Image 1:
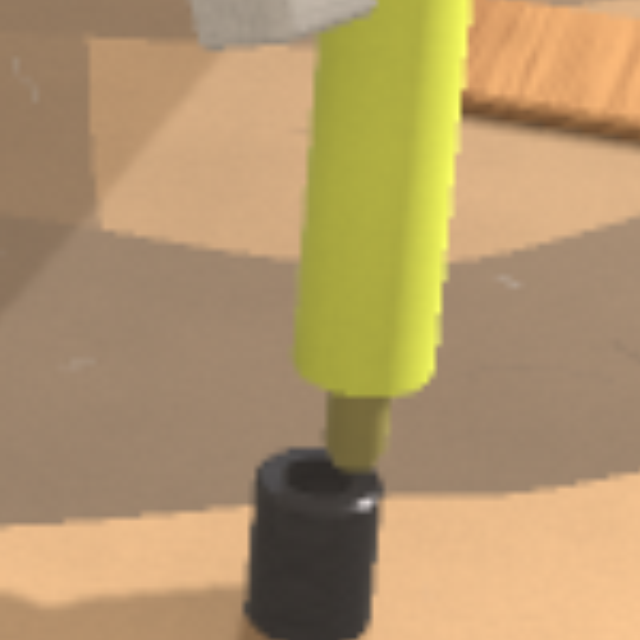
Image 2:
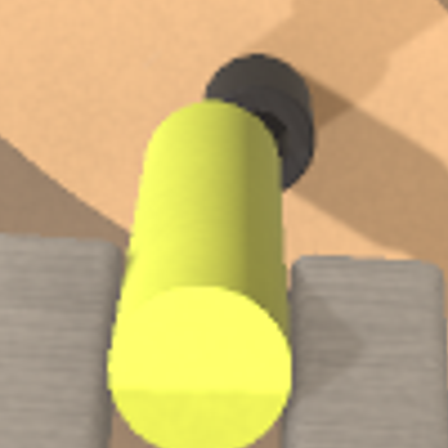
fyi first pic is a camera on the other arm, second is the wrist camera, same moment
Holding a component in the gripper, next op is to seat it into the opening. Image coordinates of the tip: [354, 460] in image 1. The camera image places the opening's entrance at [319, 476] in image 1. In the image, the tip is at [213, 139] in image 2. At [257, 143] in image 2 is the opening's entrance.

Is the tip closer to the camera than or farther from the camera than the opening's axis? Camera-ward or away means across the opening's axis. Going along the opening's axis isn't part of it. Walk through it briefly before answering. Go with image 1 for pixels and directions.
Image 1: tip at [354, 460], opening at [319, 476]
Image 2: tip at [213, 139], opening at [257, 143]
Let g be the gap along the axis, d the offset away from image 1's camera, and s the offset to the right in image 1
s ≈ 2.4 mm
In image 1 it looks 1.4 mm out along the axis: 0.86 g + 0.51 d = 1.4
In image 2 it looks -3.4 mm across the axis (right is positive): -0.8 d - 0.6 s = -3.4
Solving: g = 0.2 mm, d = 2.4 mm
Answer: Farther
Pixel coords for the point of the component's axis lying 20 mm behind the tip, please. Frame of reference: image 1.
[376, 211]
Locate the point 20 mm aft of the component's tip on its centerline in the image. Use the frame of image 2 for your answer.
[209, 213]
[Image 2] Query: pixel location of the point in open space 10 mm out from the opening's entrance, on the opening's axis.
[257, 178]
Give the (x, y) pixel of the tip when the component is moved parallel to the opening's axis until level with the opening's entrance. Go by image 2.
[213, 138]
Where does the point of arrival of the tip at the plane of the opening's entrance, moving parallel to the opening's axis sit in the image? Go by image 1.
[354, 462]
